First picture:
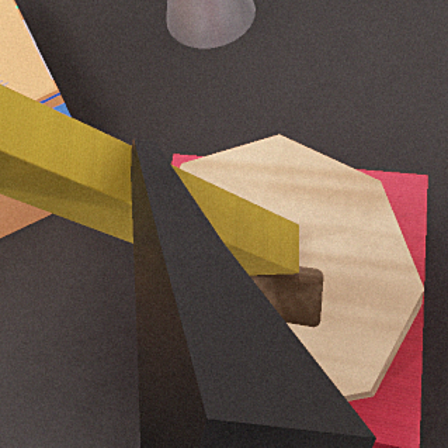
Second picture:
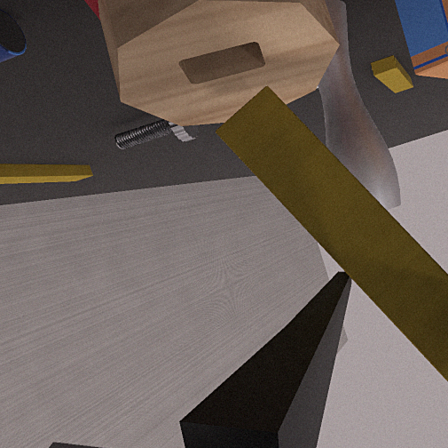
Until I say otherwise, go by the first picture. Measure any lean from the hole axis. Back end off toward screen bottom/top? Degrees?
Toward screen top, 6°
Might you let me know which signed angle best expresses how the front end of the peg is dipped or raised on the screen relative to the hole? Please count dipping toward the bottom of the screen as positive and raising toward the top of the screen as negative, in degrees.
+6°
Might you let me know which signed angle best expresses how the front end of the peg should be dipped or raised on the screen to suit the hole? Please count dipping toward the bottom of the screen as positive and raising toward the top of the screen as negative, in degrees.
-6°
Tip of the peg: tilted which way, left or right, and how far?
25° to the right
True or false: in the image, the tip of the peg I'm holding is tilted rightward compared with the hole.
True
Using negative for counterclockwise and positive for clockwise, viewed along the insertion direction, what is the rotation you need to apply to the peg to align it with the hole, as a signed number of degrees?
+6°
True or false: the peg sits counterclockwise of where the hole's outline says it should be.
True.
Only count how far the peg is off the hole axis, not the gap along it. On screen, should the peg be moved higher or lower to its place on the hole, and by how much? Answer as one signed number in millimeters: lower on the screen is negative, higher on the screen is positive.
-5.9 mm
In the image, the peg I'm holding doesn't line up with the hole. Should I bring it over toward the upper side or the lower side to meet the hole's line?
lower
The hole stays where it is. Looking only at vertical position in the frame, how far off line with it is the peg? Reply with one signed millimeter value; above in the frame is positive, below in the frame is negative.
+5.9 mm
